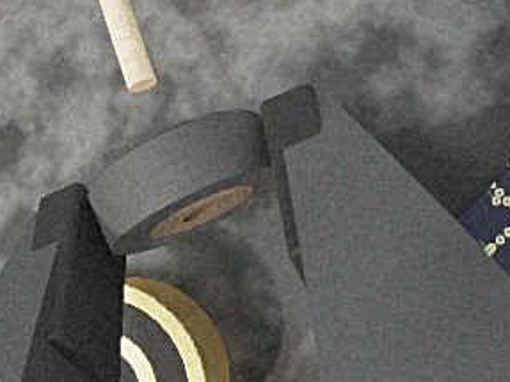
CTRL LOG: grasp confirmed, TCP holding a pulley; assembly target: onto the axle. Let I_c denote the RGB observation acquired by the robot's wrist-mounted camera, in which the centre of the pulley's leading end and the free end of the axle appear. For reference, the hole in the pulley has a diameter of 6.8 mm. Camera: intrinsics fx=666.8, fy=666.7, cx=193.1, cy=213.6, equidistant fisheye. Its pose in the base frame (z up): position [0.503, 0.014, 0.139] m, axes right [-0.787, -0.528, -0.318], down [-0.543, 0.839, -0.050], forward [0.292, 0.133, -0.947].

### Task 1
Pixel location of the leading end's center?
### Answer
[175, 156]

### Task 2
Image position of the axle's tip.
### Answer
[142, 85]

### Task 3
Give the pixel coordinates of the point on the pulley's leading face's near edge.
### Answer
[165, 127]

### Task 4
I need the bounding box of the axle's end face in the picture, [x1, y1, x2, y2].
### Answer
[128, 78, 156, 92]

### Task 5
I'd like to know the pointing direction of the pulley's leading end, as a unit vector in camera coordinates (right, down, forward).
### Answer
[-0.41, -0.89, 0.20]

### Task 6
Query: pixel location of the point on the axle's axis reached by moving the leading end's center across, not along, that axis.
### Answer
[168, 161]

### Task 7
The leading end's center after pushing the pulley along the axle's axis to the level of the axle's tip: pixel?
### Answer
[148, 79]

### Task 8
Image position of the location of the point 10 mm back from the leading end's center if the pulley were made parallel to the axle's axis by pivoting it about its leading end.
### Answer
[194, 213]

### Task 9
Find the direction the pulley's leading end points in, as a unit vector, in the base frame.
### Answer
[0.87, -0.50, -0.01]

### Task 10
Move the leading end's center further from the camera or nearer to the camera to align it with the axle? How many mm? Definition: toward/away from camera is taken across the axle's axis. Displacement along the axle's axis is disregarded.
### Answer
further, 1.8 mm

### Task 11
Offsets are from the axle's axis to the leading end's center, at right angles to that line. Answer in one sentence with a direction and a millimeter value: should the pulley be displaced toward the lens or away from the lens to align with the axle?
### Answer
It should be displaced 1.8 mm away from the lens.

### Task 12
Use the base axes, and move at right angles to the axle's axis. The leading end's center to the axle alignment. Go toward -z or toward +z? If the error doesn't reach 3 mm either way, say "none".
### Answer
none

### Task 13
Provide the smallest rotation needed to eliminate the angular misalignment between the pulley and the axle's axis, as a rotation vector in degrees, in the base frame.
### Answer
[0, 0, -6]

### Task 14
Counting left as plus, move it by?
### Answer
1.3 mm

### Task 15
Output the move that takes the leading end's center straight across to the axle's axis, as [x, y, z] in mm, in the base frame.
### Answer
[1.1, 1.5, -1.4]

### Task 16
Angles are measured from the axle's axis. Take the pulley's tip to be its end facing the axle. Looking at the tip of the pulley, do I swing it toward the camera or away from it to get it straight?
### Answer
Toward
